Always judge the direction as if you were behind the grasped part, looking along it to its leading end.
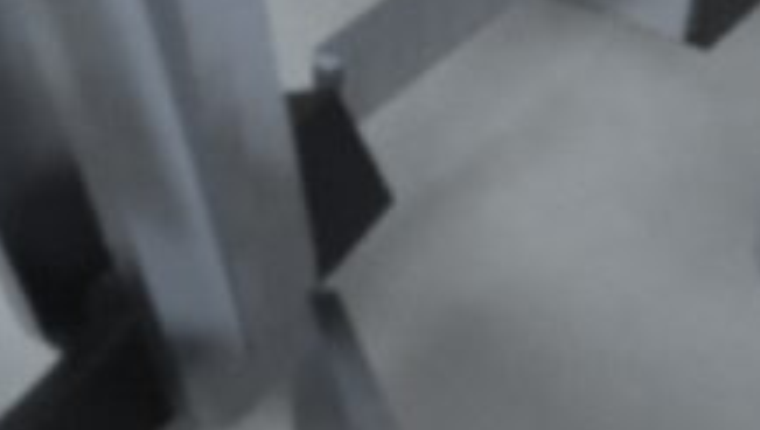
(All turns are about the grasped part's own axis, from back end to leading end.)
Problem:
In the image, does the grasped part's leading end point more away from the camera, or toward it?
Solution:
Away
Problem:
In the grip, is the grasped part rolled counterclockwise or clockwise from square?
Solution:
Counterclockwise
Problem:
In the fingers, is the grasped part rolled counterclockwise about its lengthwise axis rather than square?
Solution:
Yes
